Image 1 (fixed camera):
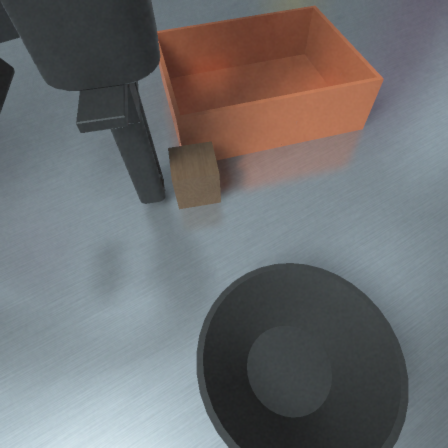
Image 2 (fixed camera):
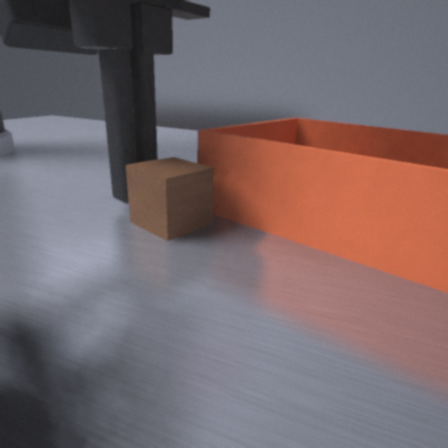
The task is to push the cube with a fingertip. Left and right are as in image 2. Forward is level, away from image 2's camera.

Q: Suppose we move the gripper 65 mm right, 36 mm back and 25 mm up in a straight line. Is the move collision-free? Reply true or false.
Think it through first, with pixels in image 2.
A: Path of the gripper's tip: (136, 197) to (234, 181)
Height above the table: 7 mm to 31 mm
After 10 mm, a finger hits the cube at (143, 162).
Answer: false
